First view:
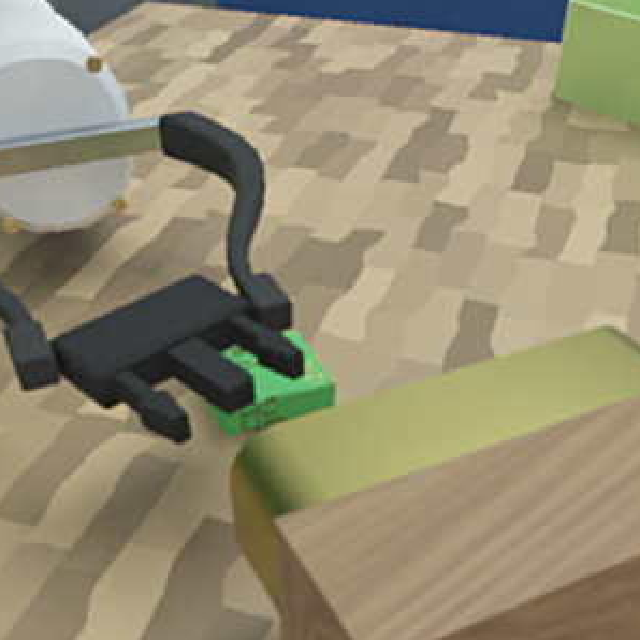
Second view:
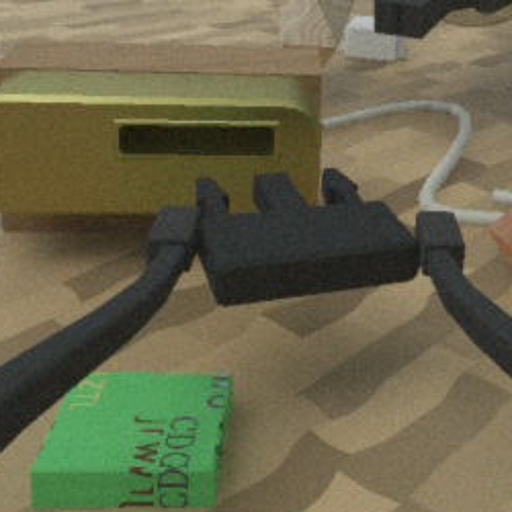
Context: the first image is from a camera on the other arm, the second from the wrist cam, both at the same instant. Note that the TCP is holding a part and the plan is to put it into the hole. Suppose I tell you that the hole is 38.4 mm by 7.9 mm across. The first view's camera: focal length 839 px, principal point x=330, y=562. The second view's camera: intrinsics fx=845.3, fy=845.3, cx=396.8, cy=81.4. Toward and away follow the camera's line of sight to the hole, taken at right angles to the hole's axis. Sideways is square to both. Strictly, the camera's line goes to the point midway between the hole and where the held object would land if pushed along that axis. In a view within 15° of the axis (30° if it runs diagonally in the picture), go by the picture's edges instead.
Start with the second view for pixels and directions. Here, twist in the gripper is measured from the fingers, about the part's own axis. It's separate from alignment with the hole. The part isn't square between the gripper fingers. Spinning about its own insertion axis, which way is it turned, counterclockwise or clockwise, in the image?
clockwise
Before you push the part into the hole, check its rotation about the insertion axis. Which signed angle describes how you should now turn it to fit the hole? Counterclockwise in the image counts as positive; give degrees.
+2°
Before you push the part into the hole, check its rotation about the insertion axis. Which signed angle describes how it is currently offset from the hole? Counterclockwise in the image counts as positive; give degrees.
-2°
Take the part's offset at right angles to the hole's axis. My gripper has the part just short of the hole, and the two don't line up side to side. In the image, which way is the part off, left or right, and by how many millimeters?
Right, 18 mm
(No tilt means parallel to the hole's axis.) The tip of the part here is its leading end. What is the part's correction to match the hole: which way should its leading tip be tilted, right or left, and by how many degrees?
Right, 16 degrees
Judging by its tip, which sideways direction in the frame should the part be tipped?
Right
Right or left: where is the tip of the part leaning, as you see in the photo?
left
